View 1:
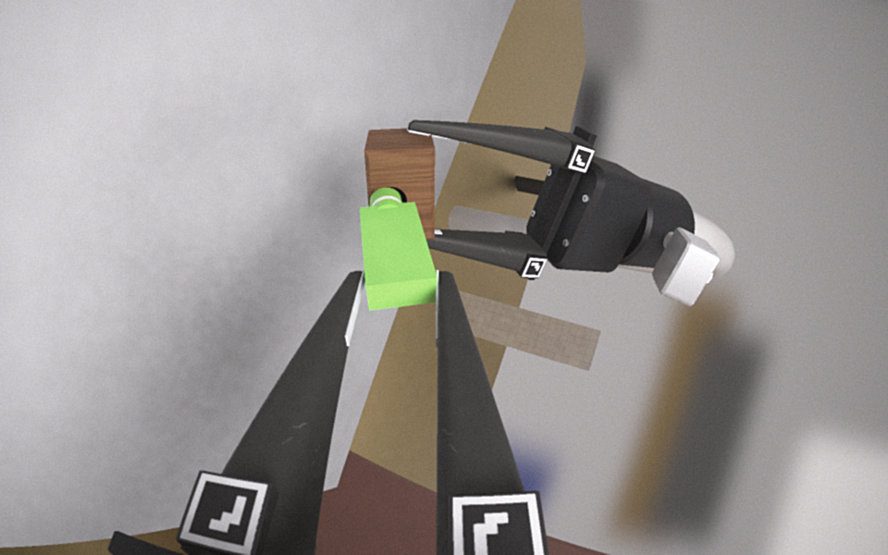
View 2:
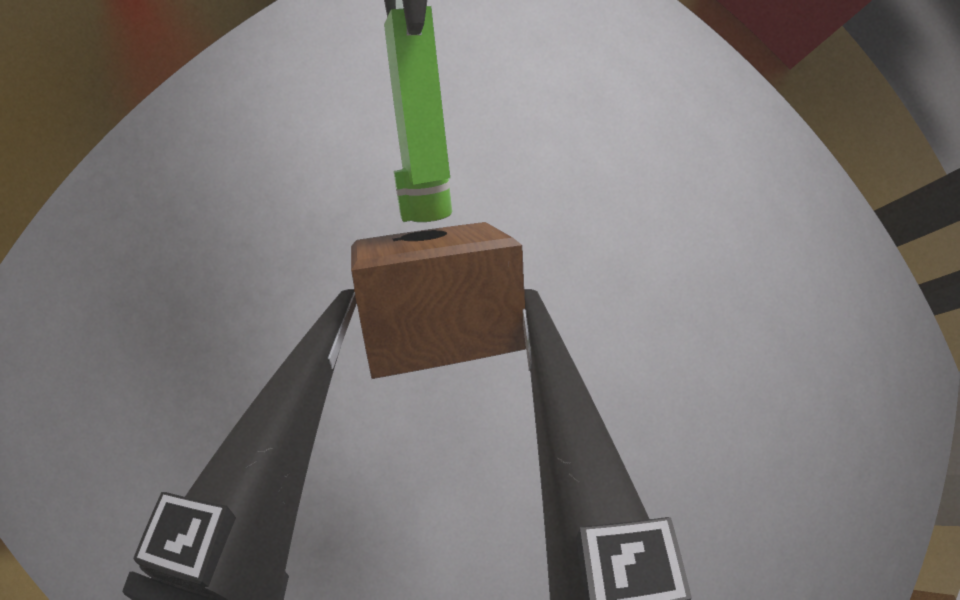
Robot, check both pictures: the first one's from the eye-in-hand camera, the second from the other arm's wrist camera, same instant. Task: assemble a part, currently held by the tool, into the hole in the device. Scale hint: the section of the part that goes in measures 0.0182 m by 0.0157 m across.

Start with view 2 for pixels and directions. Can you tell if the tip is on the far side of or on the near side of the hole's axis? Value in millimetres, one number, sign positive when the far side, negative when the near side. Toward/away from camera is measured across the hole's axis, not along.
3.2
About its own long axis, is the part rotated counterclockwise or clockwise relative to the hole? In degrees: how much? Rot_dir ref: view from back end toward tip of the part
0°
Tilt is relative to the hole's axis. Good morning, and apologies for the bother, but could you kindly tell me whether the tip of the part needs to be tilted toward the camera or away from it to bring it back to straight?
Toward
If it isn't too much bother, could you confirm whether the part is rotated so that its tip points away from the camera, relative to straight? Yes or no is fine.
Yes
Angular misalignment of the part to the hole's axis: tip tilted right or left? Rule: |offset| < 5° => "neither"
neither
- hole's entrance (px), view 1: [391, 201]
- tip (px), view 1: [385, 200]
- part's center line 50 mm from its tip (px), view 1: [396, 261]
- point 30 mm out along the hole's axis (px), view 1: [390, 230]
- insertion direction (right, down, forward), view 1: [-0.10, -0.60, 0.79]
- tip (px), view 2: [430, 215]
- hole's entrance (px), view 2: [423, 235]
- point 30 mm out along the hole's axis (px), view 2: [414, 149]
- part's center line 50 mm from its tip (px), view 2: [412, 73]
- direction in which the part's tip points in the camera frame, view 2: [0.09, 0.88, 0.46]
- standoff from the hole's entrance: 6.1 mm
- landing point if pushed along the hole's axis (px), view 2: [432, 232]
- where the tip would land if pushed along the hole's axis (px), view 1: [385, 195]
